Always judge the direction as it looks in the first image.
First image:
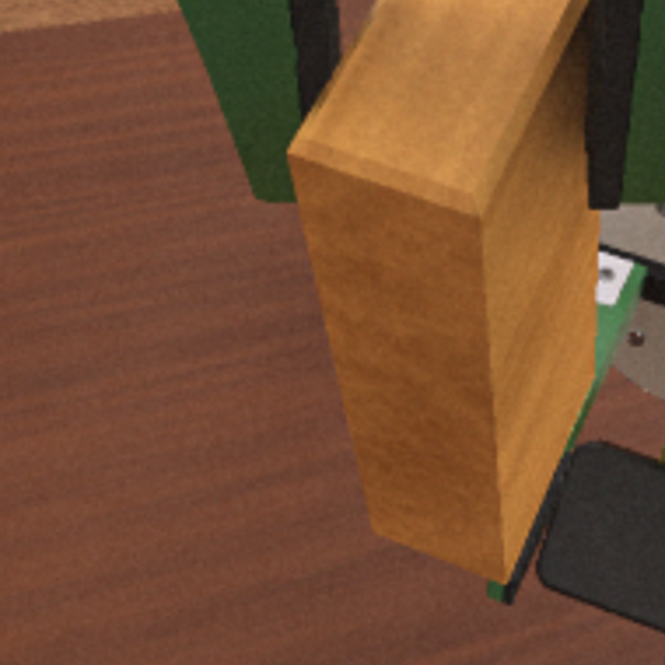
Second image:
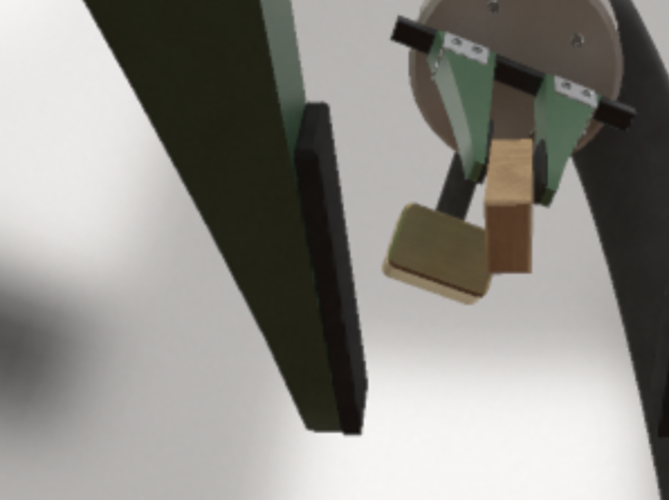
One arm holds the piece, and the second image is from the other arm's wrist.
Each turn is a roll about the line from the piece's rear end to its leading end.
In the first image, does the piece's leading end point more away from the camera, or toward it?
away
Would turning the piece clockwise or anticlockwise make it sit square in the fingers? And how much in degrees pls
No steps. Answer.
23 deg anticlockwise
